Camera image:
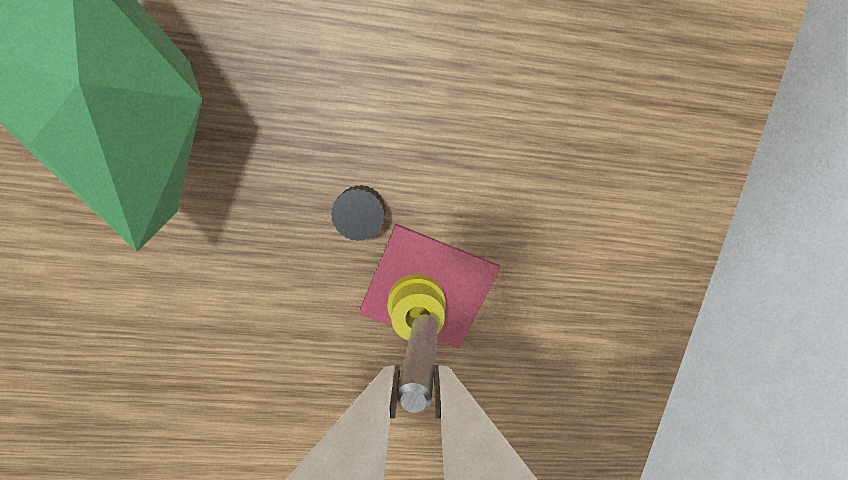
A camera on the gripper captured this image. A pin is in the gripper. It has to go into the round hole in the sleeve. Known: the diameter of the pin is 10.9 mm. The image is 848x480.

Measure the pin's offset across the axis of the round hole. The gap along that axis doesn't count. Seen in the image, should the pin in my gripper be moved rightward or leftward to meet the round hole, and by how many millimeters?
Leftward, 3 mm

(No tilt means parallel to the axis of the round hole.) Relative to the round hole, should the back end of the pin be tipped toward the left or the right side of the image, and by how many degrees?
Toward the right side, 9 degrees
